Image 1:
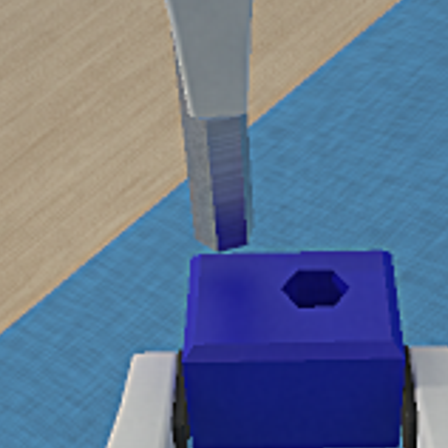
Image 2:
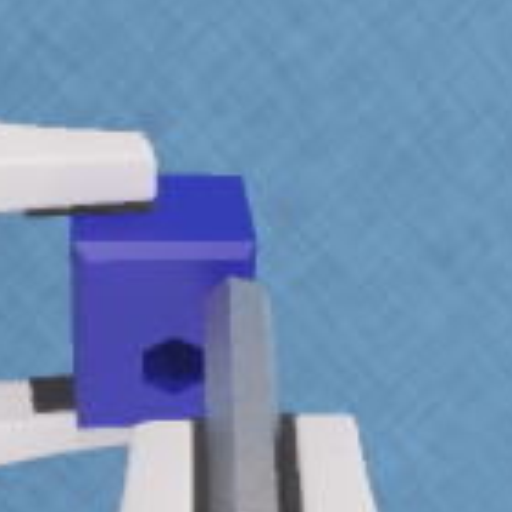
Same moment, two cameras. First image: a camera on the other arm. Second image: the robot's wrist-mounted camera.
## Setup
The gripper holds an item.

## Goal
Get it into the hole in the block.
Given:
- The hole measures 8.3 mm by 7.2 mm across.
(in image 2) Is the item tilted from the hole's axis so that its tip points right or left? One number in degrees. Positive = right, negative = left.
5

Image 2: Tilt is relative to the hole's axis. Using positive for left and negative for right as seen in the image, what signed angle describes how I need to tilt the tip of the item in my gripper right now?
5°

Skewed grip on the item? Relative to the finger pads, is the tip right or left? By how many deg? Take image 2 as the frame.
0 degrees

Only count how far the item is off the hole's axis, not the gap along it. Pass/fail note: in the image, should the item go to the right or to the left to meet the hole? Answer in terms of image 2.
To the left

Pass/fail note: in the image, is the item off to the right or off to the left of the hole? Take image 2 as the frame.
Off to the right

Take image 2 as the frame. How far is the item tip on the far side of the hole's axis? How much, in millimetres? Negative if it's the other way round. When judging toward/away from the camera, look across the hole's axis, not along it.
-9.4

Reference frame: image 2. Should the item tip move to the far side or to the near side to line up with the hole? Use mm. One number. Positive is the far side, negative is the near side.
9.4

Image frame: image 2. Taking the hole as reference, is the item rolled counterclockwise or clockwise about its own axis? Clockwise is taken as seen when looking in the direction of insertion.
counterclockwise

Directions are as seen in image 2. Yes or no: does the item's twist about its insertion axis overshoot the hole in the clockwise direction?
No

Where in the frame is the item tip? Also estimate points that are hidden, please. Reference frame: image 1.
[224, 234]

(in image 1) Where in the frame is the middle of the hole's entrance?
[315, 288]

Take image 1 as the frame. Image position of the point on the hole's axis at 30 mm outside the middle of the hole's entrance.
[314, 47]

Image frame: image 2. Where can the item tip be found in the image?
[238, 302]

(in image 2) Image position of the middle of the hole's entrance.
[174, 366]

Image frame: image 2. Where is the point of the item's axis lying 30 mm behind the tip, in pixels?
[245, 483]

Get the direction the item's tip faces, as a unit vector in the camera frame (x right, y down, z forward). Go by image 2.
[-0.04, -0.68, 0.73]

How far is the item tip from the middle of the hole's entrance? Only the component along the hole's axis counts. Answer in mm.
3.4 mm

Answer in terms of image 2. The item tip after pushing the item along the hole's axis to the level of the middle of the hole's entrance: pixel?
[234, 285]

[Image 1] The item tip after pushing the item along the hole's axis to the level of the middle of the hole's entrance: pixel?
[226, 258]
